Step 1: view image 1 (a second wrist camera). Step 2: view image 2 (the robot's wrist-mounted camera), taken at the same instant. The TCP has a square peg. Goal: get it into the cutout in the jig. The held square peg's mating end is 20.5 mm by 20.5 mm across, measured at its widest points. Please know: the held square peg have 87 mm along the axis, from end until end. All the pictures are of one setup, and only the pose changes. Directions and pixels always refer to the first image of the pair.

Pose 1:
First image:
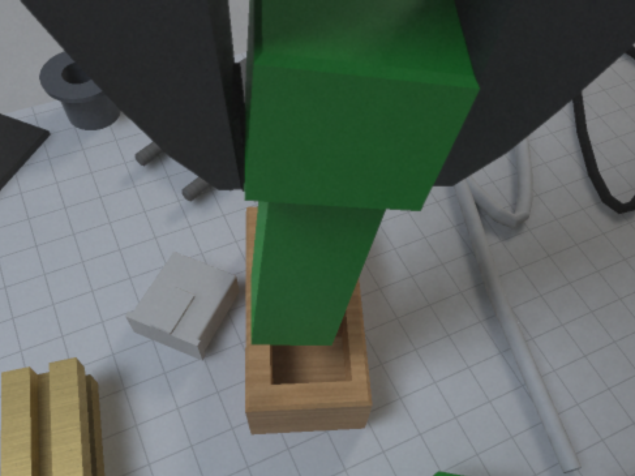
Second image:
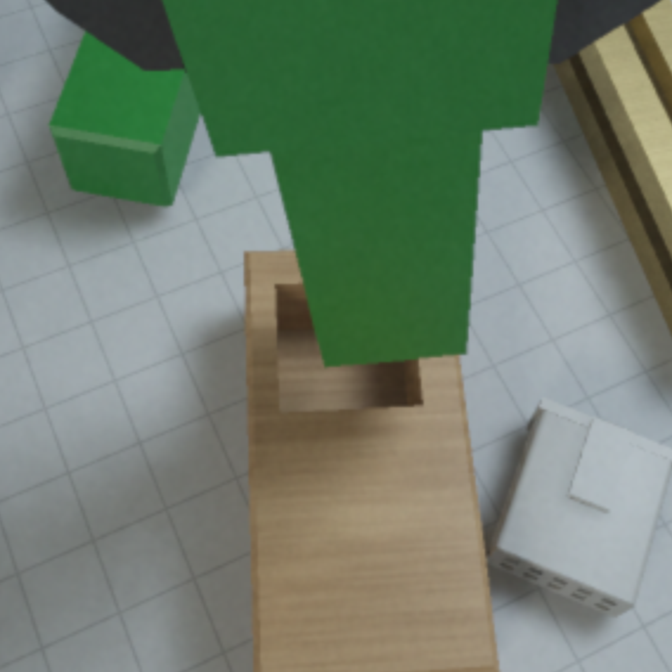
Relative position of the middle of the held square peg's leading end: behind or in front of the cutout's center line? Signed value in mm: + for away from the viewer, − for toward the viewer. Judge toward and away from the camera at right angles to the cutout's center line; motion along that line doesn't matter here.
1.3
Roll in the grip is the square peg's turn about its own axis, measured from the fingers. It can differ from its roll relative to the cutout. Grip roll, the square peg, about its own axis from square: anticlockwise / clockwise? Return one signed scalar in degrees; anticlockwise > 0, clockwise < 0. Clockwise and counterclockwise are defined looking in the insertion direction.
0
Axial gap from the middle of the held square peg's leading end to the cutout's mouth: 18.3 mm

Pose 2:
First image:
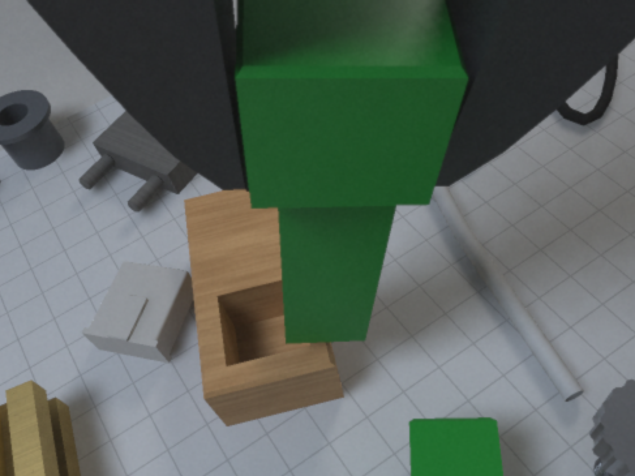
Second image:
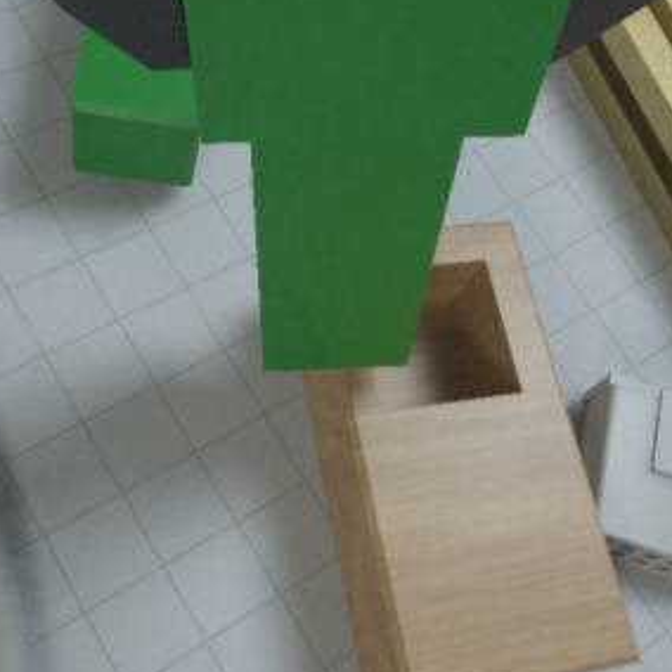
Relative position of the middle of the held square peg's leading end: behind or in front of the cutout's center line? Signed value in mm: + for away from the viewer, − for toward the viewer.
-6.2
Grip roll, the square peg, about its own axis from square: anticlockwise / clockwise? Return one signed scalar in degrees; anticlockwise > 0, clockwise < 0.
0
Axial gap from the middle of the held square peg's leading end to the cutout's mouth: 4.1 mm
